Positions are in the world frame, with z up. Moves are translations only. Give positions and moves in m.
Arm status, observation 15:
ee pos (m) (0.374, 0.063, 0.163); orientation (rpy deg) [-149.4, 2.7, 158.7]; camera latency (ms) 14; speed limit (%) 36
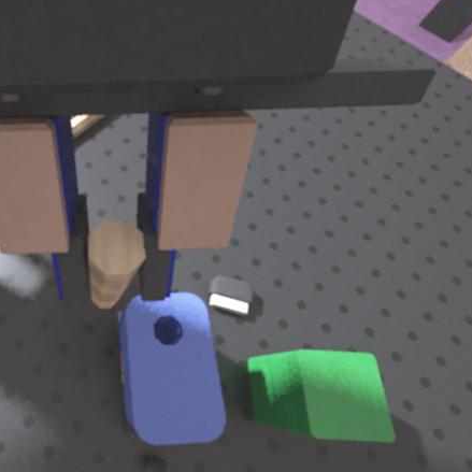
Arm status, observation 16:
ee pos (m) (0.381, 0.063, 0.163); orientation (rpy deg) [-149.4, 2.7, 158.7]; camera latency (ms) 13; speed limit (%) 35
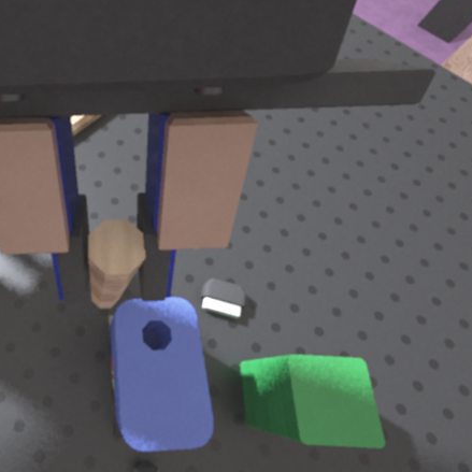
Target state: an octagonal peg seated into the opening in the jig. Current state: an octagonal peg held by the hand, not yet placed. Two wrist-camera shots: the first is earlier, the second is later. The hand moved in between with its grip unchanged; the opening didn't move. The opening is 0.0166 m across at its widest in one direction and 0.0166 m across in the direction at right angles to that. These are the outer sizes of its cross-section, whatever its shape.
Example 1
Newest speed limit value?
35%
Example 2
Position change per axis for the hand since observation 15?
(0.007, 0.000, 0.000)
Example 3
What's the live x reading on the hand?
0.381 m
